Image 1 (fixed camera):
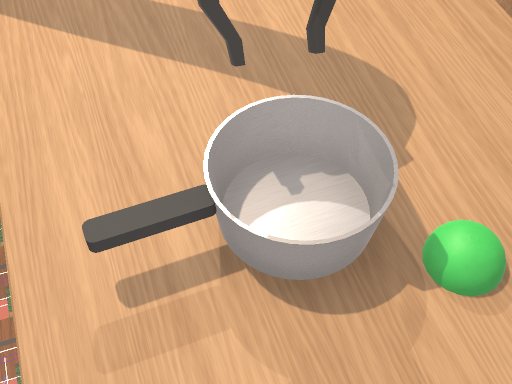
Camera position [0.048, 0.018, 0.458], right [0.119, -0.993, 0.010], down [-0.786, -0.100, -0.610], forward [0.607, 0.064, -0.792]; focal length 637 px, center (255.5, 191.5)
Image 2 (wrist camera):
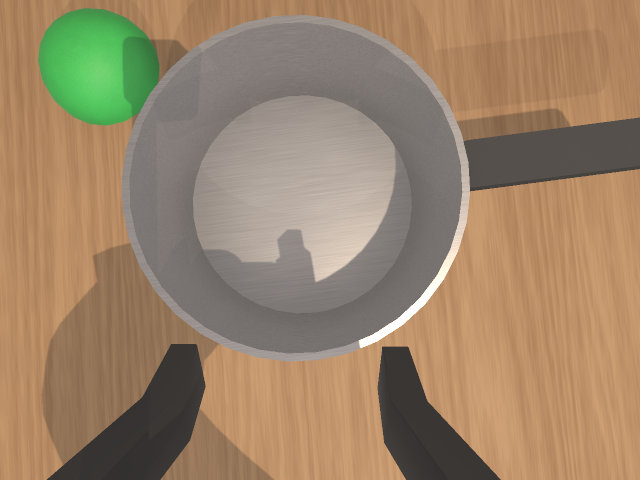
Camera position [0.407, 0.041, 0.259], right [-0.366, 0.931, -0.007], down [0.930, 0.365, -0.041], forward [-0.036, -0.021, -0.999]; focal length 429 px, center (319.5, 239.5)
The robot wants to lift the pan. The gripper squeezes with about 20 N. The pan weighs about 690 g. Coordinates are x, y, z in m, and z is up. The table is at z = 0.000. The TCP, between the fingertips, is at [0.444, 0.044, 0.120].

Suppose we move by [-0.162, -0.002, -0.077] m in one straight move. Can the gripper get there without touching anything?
No
